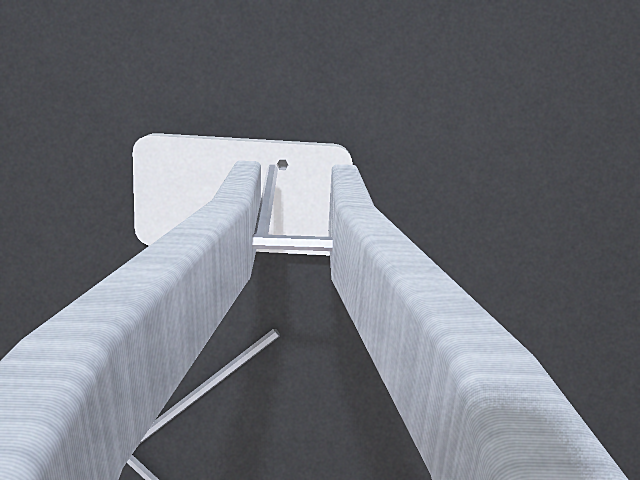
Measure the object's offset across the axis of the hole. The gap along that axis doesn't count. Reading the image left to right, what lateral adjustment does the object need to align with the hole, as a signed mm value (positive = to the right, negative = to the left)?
+3 mm
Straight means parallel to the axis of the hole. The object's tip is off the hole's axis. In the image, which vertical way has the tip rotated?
Up
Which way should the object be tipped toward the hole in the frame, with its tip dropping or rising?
dropping
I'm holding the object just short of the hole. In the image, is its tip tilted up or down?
Up
